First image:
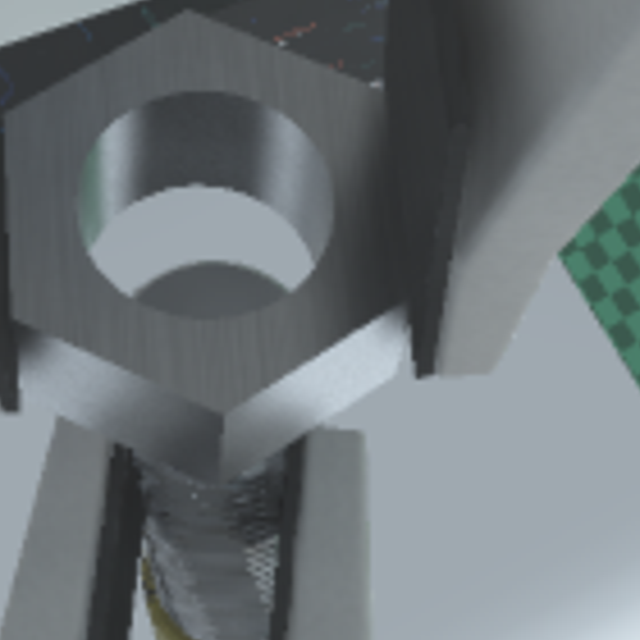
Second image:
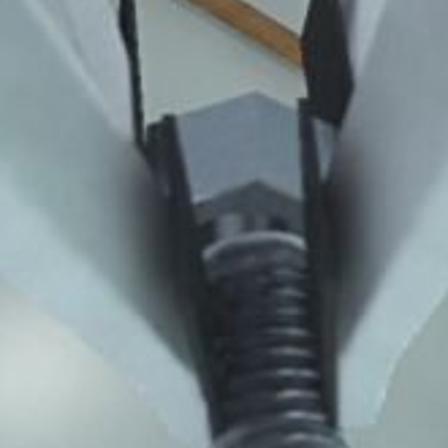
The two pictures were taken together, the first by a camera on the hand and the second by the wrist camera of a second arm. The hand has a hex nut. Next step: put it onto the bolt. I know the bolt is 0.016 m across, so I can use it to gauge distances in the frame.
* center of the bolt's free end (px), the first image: (211, 357)
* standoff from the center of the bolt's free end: 3.8 mm
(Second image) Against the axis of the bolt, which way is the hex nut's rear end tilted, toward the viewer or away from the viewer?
away
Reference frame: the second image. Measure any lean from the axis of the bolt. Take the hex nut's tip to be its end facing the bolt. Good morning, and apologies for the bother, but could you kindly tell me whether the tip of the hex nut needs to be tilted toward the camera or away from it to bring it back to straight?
Away
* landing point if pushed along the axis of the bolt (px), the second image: (248, 277)
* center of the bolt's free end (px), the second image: (255, 262)
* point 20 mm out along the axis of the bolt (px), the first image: (199, 244)
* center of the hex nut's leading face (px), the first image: (199, 290)
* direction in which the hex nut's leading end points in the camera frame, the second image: [0.02, 0.86, -0.52]
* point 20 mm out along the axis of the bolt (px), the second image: (239, 129)
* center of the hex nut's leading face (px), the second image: (245, 251)
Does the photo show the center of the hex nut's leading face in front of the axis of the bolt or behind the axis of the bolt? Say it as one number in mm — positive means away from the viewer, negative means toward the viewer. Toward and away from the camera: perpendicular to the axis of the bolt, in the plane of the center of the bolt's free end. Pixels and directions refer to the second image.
3.5
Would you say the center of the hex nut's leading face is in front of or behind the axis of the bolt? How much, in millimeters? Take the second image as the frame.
3.5 mm behind
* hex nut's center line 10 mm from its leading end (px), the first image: (203, 226)
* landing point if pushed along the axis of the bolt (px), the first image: (202, 310)
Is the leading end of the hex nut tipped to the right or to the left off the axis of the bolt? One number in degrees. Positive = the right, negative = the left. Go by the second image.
-4
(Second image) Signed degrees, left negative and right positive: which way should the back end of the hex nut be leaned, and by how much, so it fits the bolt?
-4°
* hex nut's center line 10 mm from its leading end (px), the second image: (242, 186)
